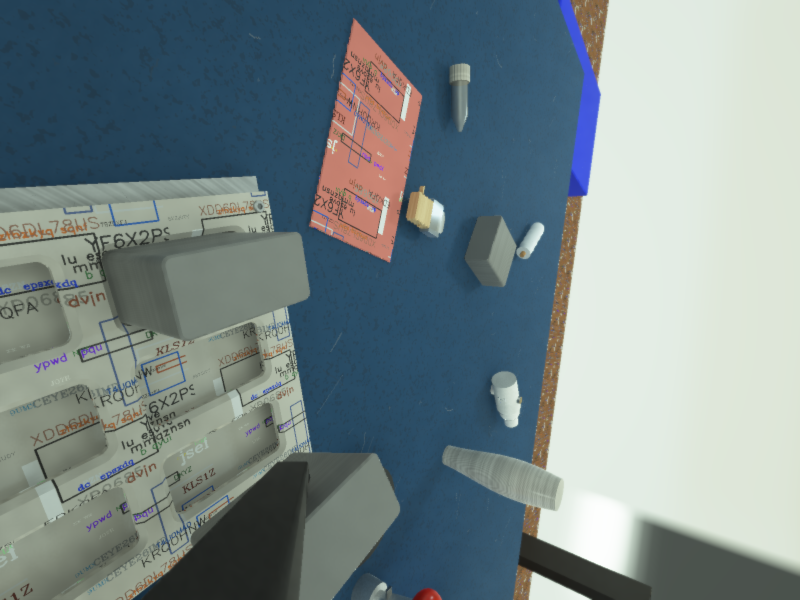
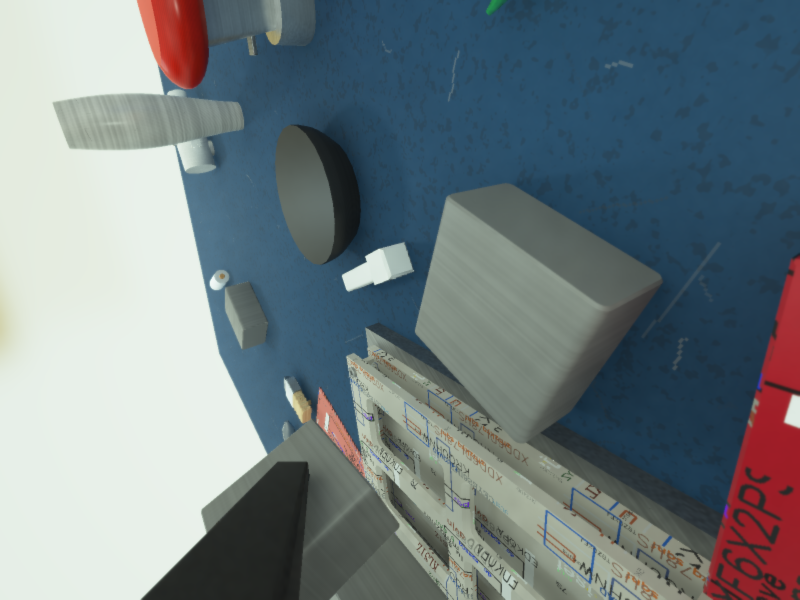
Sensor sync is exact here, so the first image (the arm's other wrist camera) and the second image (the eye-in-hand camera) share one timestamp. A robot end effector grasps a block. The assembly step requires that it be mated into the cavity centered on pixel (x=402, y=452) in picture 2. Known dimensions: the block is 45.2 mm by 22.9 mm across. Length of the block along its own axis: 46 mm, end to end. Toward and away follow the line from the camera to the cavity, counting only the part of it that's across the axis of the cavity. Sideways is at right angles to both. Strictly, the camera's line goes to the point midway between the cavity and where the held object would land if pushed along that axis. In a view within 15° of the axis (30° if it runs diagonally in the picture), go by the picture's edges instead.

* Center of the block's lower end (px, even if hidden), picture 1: [261, 515]
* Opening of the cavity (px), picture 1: [231, 455]
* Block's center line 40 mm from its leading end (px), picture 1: [332, 529]
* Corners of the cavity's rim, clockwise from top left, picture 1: [163, 463], [274, 401], [283, 449], [180, 520]
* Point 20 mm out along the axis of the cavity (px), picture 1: [262, 472]
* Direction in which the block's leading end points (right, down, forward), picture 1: [-0.74, 0.22, 0.64]
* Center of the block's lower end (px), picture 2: [352, 467]
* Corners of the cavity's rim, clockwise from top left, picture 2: [367, 400], [439, 462], [442, 514], [374, 445]
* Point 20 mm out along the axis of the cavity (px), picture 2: [358, 478]
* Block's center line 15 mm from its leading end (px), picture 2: [316, 499]
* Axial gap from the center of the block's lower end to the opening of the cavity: 24 mm
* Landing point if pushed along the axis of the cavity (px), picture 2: [409, 435]
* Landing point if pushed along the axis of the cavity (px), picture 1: [224, 491]
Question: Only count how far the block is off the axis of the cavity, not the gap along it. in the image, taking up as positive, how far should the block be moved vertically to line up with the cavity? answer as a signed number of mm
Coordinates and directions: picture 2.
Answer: -4 mm
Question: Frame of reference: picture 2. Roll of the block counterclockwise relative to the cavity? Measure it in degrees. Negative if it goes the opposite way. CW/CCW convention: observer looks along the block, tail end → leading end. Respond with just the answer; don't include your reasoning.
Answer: +3
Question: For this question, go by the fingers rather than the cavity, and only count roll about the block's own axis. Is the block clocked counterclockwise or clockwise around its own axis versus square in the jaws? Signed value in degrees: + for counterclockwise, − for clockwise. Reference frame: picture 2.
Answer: +3
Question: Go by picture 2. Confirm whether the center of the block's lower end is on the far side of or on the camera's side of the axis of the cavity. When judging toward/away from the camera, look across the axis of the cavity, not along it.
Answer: Camera's side
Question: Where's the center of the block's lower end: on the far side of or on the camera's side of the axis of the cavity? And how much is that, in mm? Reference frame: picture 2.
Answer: Camera's side, 13 mm
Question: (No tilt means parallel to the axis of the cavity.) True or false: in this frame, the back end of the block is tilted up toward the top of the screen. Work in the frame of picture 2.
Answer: False
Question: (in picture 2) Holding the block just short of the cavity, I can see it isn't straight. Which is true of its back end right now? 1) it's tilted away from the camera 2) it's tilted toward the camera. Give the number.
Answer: 1
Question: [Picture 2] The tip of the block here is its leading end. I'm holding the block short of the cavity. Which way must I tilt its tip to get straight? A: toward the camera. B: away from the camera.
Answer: B
